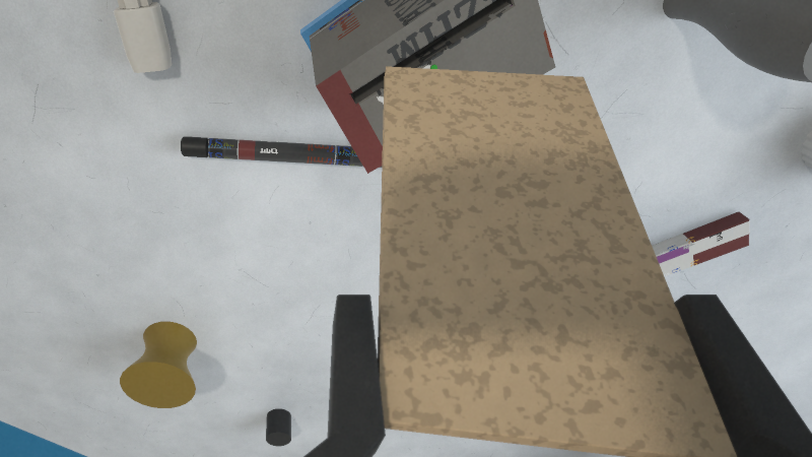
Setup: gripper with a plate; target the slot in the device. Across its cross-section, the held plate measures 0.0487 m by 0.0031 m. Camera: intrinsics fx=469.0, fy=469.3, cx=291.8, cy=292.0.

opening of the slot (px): [427, 52]
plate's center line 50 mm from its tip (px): [507, 219]
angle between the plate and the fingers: 7°
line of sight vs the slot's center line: 20°
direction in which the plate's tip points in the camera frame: [0.12, -0.82, 0.56]
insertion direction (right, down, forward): [0.00, -0.66, 0.75]
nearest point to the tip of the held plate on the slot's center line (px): [447, 77]
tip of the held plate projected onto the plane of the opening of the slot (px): [456, 52]
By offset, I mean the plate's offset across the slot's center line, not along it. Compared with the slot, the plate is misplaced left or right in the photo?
Right
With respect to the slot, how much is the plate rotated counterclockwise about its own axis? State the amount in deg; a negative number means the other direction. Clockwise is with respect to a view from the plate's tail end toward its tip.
-33
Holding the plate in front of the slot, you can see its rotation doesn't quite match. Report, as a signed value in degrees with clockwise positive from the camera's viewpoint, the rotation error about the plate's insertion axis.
+33 degrees
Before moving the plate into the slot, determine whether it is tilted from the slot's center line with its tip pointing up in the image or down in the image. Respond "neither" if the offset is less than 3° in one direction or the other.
up
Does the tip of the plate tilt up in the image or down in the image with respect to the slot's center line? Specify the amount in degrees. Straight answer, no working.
up, 14°
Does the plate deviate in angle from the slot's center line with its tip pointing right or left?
right
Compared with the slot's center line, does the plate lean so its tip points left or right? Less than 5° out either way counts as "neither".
right
